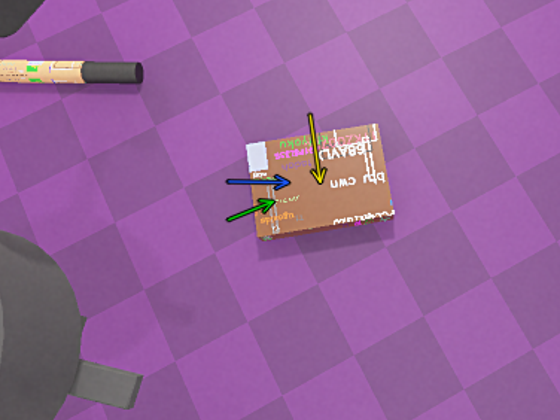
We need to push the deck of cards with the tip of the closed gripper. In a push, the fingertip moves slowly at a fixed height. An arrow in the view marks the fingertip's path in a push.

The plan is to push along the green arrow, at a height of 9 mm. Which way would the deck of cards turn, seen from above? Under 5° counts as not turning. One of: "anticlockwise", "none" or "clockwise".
none
